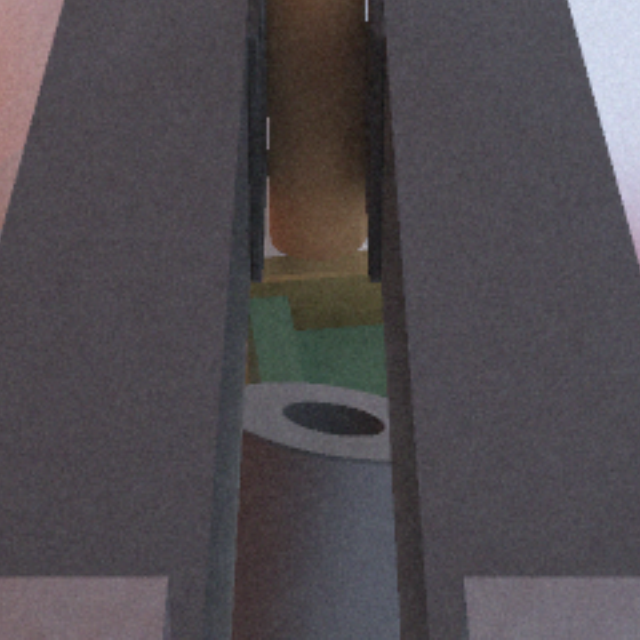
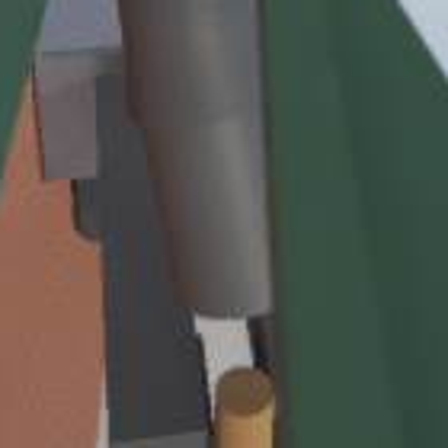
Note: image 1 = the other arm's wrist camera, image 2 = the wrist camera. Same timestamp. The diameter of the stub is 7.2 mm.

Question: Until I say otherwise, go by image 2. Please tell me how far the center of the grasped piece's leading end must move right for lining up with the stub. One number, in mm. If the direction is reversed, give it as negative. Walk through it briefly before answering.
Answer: Leading end at (246, 278), stub at (243, 391)
Gap along the axis ≈ 12.7 mm
Pushed straight on, it lands at (246, 356)
Its miss has a component of 2.6 px right
Scale that way ≈ 8.02 px/mm
Offset = 2.6 / 8.02 = 0.3 mm
=> -0.3
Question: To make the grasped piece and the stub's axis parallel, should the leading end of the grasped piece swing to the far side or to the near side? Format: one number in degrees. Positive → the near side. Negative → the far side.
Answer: -16
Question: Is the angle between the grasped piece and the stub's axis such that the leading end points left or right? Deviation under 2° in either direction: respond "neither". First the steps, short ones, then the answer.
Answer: Leading end at (246, 278)
30 mm back along its center line: (196, 43)
If it were straight, that would be at (245, 72)
The difference has a component of 51.0 px left
At about 8.5 px/mm, that's 51.0 / 8.5 = 6.0 mm
Its rear end leans asin(6.0 / 30) = 12° that way, so its leading end points right
=> right
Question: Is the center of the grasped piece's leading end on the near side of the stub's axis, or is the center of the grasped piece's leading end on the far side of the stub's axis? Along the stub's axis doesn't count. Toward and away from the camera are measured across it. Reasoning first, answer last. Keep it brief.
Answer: Image 2: leading end at (246, 278), stub at (243, 391)
Image 1: leading end at (334, 418), stub at (318, 236)
Let g be the gap along the axis, d the offset away from image 2's camera, and s the offset to the right in image 2
s ≈ 0.3 mm
In image 2 it looks 12.0 mm out along the axis: 0.65 g + 0.76 d = 12.0
In image 1 it looks 13.5 mm out along the axis: 0.88 g + 0.48 d - 0.07 s = 13.5
Solving: g = 12.7 mm, d = 5.0 mm
=> far side
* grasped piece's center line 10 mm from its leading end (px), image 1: (314, 548)
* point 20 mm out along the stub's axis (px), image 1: (320, 462)
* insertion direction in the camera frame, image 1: [-0.01, -0.94, -0.34]
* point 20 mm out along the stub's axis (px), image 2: (243, 262)
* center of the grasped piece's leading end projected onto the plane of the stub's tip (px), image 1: (332, 269)
